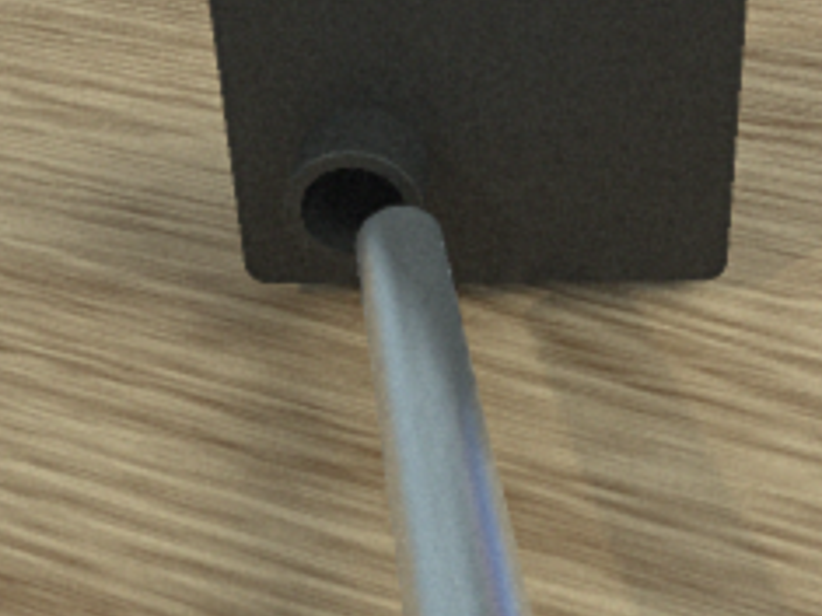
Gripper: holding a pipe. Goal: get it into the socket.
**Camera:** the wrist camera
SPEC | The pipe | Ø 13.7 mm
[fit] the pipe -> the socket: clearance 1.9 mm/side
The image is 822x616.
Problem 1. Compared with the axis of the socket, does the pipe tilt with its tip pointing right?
No

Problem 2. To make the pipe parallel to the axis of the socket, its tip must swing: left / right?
Right

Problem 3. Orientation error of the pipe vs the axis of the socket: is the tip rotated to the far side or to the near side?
Far side

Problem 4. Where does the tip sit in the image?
(399, 242)

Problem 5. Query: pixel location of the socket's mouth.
(353, 211)

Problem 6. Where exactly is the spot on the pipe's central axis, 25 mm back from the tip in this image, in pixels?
(417, 341)

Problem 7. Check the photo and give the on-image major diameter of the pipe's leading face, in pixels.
87

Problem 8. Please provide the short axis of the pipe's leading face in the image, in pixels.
71

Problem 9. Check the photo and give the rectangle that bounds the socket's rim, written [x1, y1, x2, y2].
[300, 167, 406, 254]

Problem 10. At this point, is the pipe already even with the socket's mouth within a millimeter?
No

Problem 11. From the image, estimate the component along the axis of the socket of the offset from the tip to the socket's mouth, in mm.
7.7

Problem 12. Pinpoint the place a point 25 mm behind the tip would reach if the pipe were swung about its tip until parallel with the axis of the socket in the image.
(381, 350)

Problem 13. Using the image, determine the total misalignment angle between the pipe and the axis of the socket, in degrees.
12
